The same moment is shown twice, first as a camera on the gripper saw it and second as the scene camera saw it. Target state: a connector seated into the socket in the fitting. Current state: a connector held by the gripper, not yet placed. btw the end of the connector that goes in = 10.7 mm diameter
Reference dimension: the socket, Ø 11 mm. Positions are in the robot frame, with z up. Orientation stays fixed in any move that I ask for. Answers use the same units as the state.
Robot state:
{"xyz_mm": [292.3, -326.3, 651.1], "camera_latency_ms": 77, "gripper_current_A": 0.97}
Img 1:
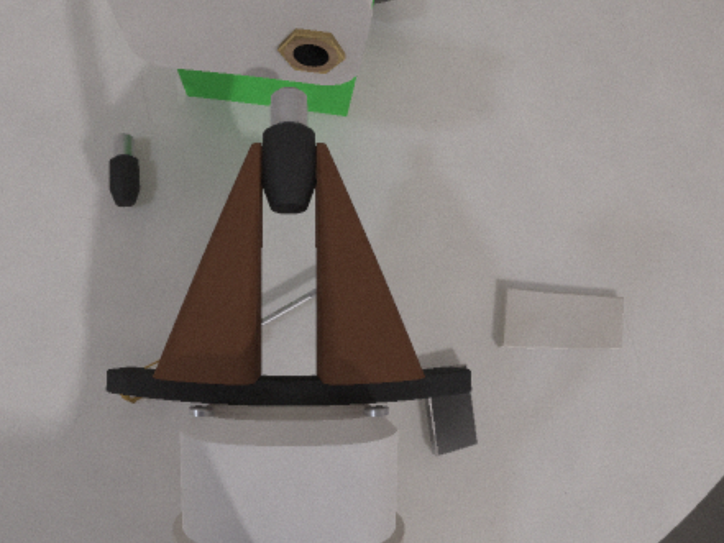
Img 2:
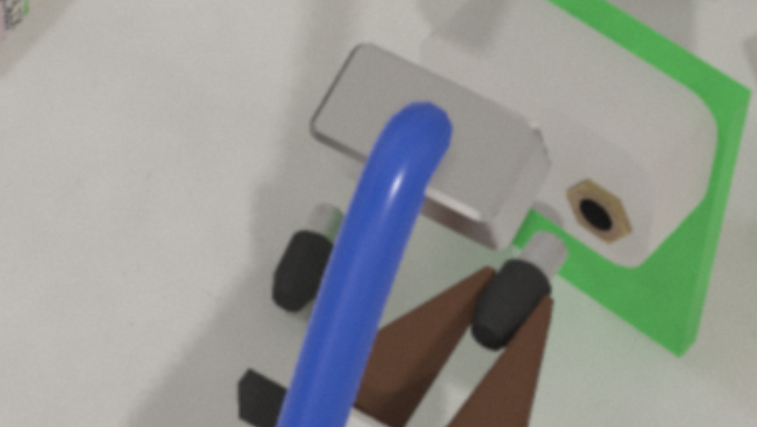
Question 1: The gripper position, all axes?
[292.3, -326.3, 651.1]
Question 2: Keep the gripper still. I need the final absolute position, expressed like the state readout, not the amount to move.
[292.3, -326.3, 651.1]
